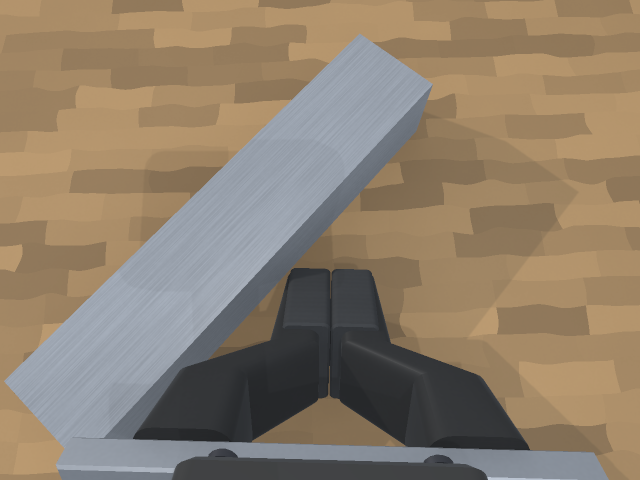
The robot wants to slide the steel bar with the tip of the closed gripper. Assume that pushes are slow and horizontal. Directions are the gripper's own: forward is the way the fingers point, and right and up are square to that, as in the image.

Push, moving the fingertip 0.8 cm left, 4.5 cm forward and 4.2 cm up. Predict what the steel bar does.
It slides, and turns counterclockwise by about 15° (seen from above).

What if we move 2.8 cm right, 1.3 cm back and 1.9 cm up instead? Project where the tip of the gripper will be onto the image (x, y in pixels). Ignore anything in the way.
(450, 273)

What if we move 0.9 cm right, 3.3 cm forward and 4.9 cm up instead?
(364, 96)

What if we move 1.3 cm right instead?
(377, 305)
